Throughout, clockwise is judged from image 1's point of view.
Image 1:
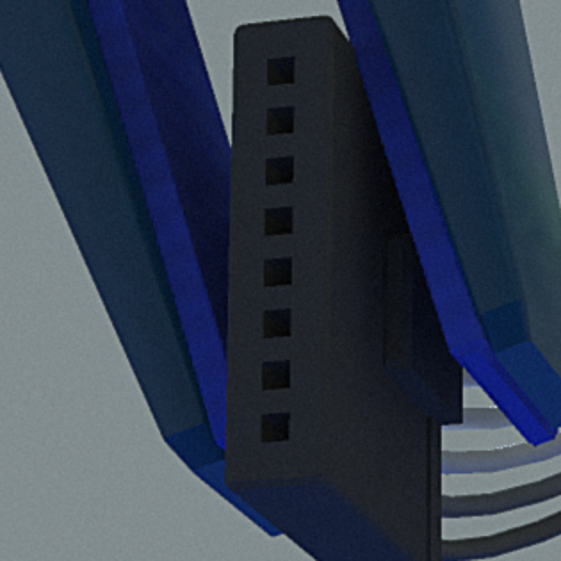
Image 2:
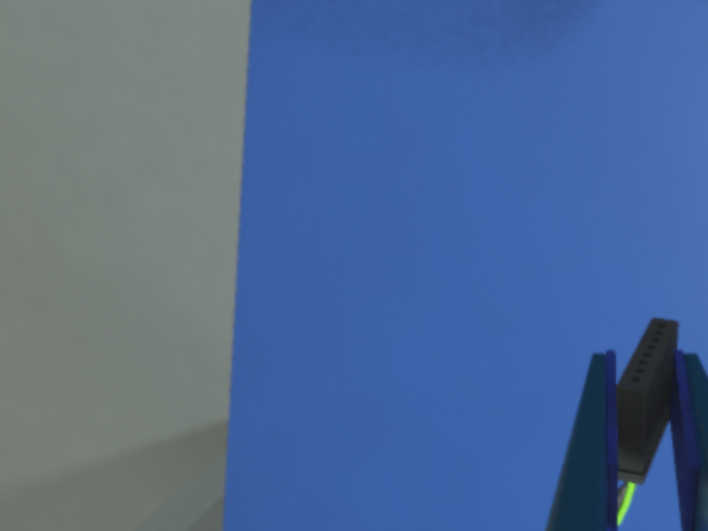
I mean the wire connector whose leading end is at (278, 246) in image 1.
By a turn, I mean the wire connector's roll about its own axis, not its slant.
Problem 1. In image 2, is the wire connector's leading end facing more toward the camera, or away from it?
Toward

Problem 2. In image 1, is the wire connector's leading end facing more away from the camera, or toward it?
Toward

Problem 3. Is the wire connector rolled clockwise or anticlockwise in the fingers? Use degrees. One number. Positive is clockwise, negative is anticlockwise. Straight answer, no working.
17
